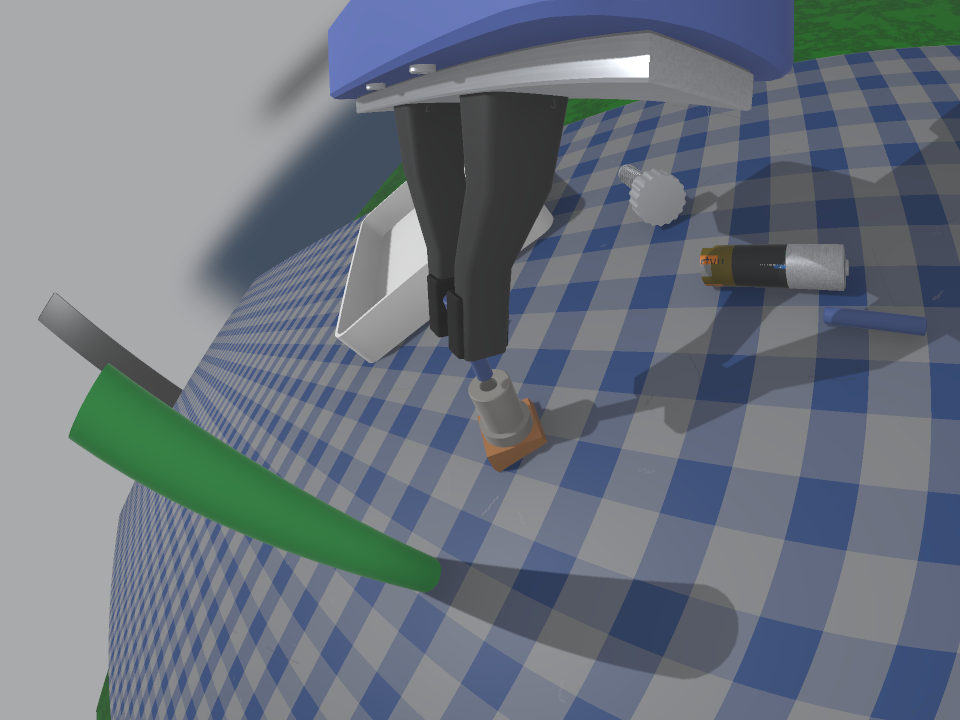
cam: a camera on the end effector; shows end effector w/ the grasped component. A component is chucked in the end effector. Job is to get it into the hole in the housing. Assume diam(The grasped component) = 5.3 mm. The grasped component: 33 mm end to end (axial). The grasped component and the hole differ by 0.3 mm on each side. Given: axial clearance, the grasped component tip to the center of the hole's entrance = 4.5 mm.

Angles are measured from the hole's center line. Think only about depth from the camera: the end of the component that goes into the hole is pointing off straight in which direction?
Away from the camera

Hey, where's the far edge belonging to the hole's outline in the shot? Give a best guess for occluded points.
(486, 378)

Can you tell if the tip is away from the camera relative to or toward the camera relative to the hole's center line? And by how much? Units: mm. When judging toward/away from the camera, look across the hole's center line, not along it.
Toward, 0.6 mm

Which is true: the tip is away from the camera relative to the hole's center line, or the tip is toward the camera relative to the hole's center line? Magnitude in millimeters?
Toward, 0.6 mm

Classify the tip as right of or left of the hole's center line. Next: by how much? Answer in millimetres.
Right, 0.1 mm

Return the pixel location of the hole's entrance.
(488, 384)

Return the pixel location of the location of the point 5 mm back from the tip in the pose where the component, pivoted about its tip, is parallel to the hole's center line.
(480, 364)

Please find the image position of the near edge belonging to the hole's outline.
(491, 389)

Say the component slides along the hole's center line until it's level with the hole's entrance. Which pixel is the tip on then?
(489, 385)

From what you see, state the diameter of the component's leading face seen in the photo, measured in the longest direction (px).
17 px

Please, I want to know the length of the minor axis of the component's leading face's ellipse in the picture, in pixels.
12 px

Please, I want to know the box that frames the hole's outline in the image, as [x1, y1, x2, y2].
[480, 377, 497, 391]

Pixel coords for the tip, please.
(485, 375)

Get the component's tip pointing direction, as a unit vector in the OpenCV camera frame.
[0.27, 0.64, 0.72]

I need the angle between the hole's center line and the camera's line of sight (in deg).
48°

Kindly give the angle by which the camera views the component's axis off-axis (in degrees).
42°
